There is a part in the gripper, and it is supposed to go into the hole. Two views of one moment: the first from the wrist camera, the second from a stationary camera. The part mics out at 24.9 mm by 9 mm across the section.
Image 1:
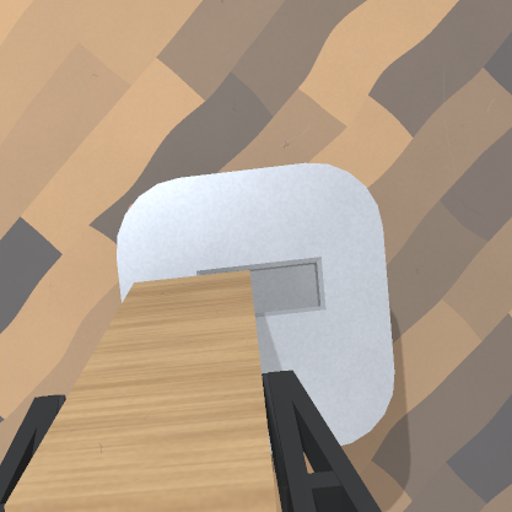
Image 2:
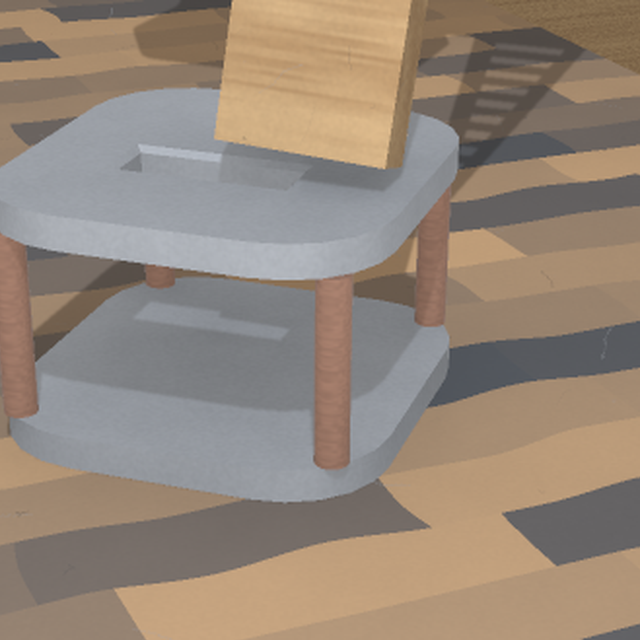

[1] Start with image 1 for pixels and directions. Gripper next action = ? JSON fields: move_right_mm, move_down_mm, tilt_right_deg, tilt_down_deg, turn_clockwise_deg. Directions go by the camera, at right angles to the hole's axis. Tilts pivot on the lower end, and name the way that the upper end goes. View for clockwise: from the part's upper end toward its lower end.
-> {"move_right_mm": 14.7, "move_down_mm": -1.7, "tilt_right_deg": 1, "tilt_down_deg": -16, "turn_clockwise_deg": 0}
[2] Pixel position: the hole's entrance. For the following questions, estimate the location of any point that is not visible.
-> (261, 290)
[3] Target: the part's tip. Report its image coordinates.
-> (193, 297)
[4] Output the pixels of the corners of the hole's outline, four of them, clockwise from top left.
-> (201, 274), (317, 261), (321, 305), (205, 318)
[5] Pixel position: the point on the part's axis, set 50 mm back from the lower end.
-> (179, 364)
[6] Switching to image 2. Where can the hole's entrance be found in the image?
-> (209, 166)
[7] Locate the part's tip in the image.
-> (308, 153)
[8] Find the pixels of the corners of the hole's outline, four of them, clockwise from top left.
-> (113, 166), (140, 146), (305, 166), (282, 187)
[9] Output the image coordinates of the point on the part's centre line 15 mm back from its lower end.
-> (324, 44)
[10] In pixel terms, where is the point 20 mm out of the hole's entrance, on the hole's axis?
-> (206, 26)
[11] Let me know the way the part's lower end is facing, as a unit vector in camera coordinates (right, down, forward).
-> [-0.15, 0.96, 0.23]
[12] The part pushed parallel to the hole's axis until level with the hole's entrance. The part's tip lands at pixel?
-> (308, 178)
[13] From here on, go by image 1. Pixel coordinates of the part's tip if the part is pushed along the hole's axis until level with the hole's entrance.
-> (194, 298)
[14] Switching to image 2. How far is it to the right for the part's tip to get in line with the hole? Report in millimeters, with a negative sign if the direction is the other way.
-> -14
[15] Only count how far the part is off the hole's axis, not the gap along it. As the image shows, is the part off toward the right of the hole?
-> Yes
